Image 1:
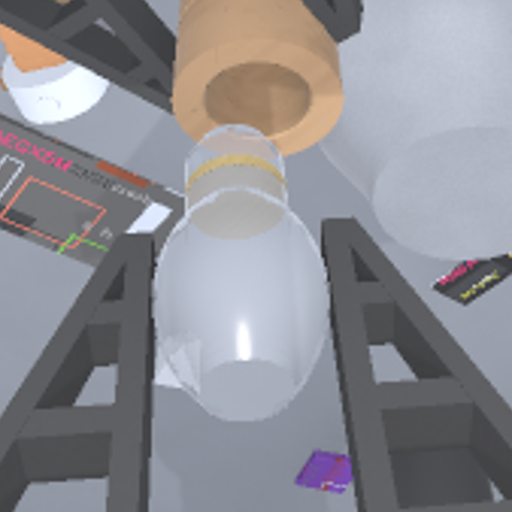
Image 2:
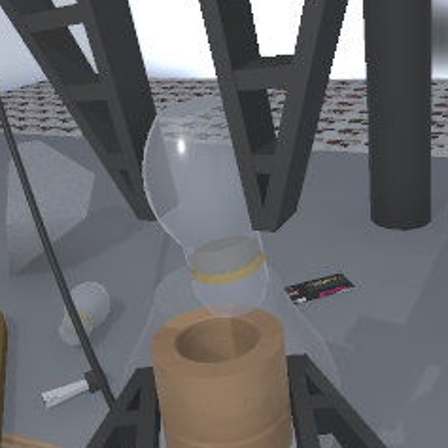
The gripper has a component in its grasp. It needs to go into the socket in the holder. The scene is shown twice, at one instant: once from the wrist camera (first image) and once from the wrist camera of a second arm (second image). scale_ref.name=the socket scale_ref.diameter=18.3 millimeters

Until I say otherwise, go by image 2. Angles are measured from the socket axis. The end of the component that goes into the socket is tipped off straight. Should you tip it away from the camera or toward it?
toward
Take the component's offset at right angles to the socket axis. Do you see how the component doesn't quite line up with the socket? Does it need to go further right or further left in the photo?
It needs to go further left.
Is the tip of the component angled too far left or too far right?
Too far right
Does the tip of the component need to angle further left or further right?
Further left
